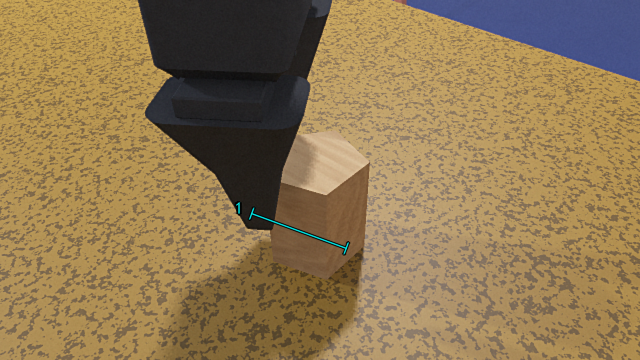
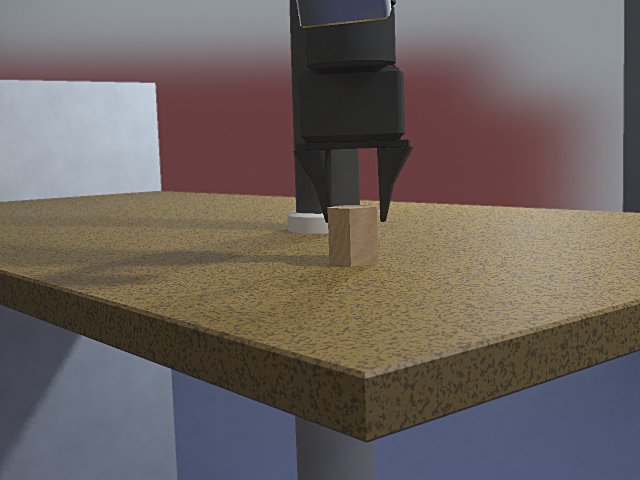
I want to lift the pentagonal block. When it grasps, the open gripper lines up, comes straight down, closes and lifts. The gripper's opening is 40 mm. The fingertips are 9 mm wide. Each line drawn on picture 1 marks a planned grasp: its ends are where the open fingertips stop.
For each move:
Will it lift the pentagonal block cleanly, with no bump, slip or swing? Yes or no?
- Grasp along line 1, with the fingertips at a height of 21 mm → Yes
